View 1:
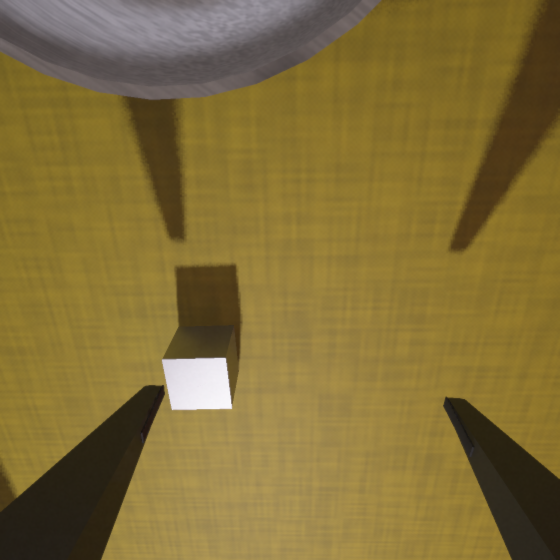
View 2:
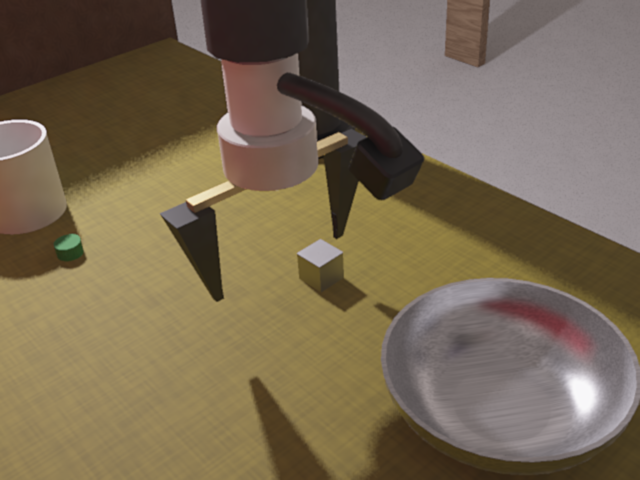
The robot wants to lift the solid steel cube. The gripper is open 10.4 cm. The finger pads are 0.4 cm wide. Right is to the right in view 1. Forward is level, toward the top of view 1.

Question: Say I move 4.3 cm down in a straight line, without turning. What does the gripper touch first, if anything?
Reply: The solid steel cube
